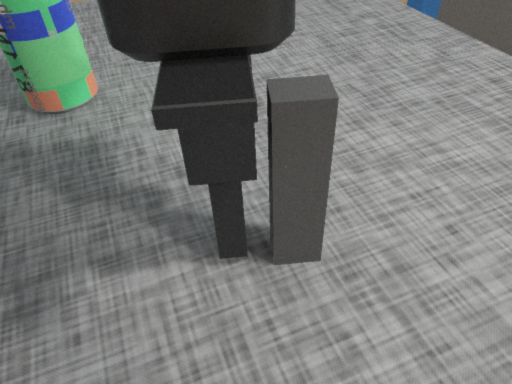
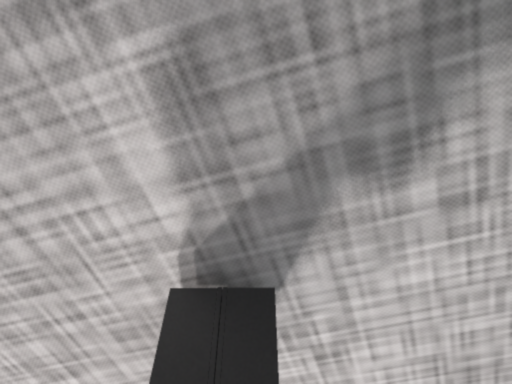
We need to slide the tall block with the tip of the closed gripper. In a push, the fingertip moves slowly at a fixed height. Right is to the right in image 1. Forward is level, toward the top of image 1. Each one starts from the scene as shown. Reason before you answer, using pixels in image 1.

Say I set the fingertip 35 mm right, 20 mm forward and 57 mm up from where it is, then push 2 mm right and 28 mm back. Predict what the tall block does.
Center of mass: (297, 183)
Path: (305, 112) to (318, 151)
The push is 63 mm up, and the edge of the base is 10 mm past the center of mass.
Tipping takes table friction over about 0.2, and most tables have more.
Answer: It starts to tip over.

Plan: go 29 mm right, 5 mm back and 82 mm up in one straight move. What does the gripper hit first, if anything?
Path of the gripper's tip: (232, 235) to (297, 89)
Height above the table: 6 mm to 88 mm
After 21 mm, a finger hits the tall block at (272, 117).
Answer: The tall block
